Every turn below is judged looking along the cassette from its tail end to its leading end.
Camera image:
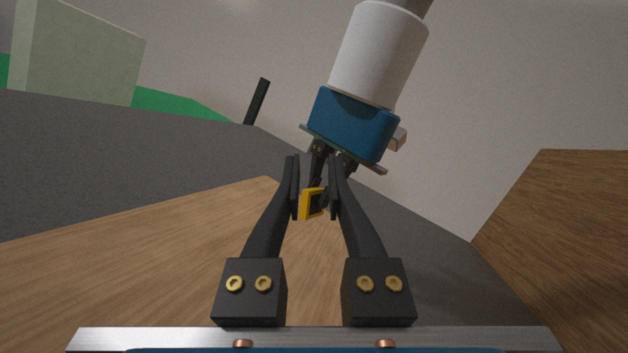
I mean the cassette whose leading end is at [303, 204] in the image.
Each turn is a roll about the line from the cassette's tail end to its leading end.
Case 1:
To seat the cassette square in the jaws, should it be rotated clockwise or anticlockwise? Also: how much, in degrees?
Anticlockwise, 17.9 deg
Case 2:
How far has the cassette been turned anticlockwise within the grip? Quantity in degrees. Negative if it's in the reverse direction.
-17.9
